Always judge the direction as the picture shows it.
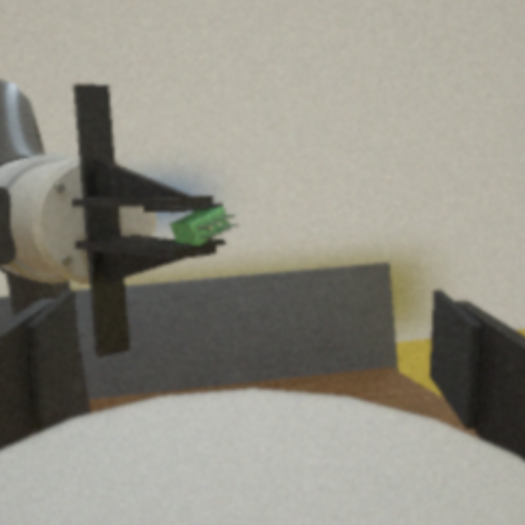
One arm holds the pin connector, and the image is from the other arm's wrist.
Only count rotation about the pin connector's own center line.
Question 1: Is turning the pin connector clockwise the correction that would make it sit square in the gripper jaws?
yes
